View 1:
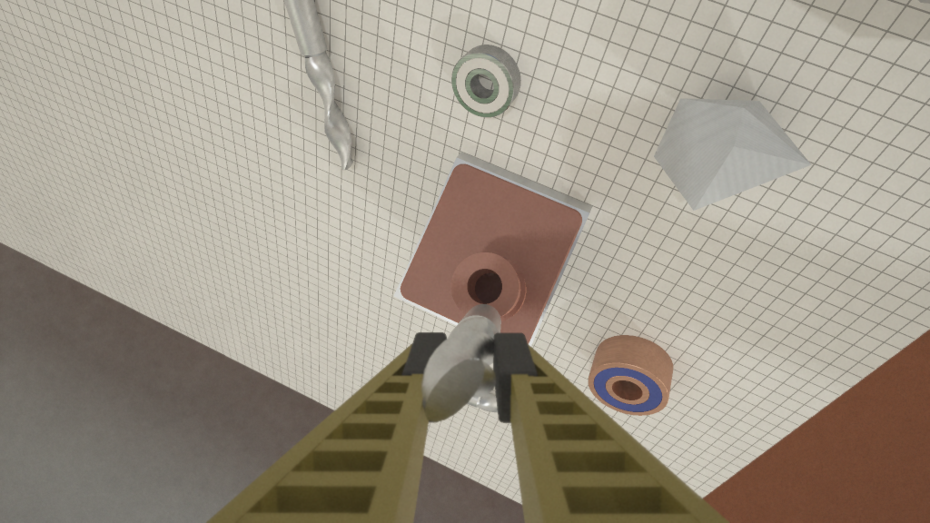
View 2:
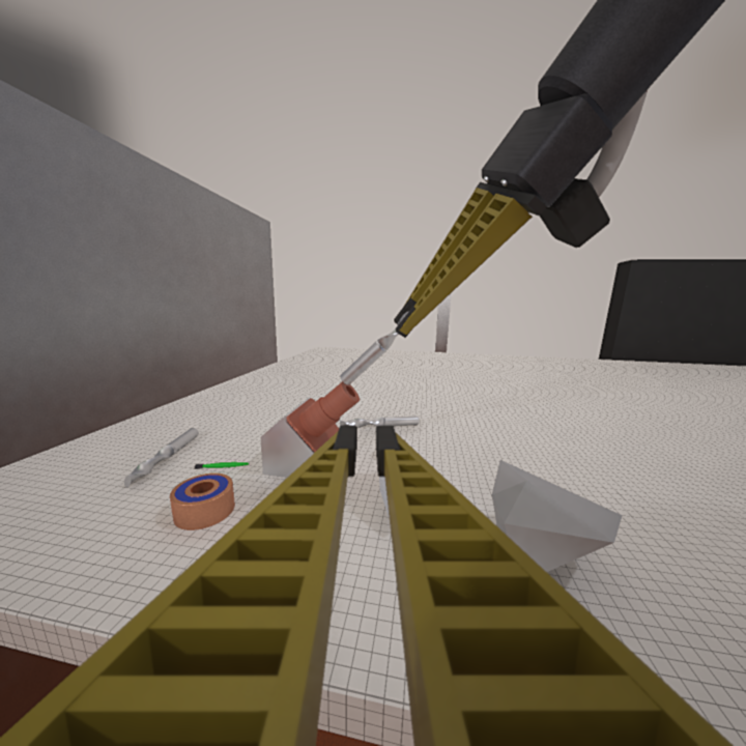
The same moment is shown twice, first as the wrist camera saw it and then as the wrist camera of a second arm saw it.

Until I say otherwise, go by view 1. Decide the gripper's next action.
Tilt the grasped drill bit's back end 3° to the left and 4° toward the top of the picture, pivoting on its leading end. Shift the grasped drill bit 12.9 mm toward the top of the picture. Then guide it straight in.
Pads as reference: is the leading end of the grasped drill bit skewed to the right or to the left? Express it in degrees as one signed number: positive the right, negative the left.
4
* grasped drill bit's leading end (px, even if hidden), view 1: [483, 321]
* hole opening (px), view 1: [484, 286]
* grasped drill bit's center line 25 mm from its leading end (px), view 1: [480, 329]
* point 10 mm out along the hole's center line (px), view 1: [482, 285]
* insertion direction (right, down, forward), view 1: [0.11, 0.09, 0.99]
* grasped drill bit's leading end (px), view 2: [344, 380]
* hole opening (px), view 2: [350, 391]
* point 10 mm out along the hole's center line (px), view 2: [358, 385]
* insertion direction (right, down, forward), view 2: [-0.74, 0.61, 0.29]
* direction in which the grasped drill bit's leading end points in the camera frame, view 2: [-0.70, 0.62, 0.36]
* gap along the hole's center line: 4.1 mm
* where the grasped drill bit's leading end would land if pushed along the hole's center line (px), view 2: [341, 383]
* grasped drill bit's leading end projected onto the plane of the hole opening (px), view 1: [484, 321]
